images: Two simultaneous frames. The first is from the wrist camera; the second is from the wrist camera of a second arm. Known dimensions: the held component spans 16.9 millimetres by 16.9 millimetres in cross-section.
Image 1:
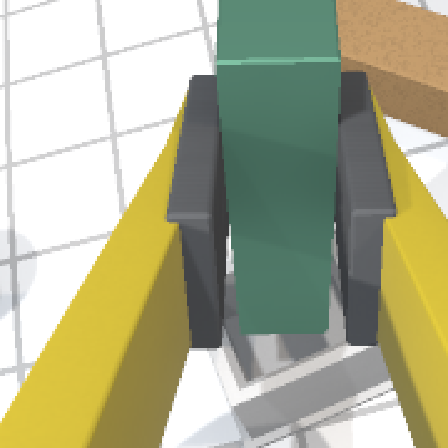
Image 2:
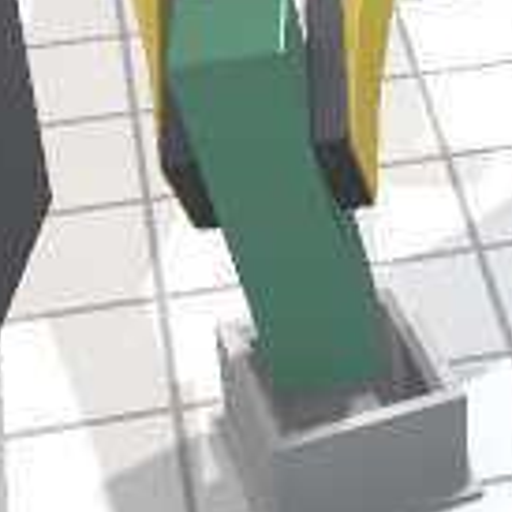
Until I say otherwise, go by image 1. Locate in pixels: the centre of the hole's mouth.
[279, 304]
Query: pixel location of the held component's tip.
[283, 298]
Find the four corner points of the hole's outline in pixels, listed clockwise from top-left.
[204, 279], [312, 233], [360, 329], [244, 379]
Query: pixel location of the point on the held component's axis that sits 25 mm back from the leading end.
[281, 222]
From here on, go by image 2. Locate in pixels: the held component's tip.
[331, 349]
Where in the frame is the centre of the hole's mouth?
[337, 358]
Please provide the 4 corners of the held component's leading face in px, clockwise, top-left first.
[285, 321], [378, 308], [378, 379], [282, 393]
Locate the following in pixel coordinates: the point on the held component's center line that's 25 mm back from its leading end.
[298, 245]
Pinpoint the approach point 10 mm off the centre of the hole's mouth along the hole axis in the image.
[334, 313]
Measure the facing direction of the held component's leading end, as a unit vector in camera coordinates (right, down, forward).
[0.13, 0.74, 0.66]
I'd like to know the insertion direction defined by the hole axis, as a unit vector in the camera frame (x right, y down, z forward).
[-0.01, 0.81, 0.58]
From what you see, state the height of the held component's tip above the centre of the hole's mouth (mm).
2.1
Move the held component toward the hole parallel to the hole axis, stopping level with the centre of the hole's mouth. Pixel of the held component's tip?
[331, 359]
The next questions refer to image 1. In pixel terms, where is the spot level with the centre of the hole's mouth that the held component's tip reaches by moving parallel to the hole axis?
[284, 303]
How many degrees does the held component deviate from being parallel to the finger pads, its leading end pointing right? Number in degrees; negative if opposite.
0
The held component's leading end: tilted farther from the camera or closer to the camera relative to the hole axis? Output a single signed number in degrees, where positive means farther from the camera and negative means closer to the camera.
-3
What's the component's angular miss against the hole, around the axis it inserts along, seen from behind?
20 degrees clockwise
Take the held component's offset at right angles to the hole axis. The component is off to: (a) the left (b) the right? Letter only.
b
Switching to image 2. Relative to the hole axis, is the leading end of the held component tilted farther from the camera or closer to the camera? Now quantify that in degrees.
5° farther
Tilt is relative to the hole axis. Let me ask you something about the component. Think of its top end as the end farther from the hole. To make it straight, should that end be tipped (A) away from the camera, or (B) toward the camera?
A
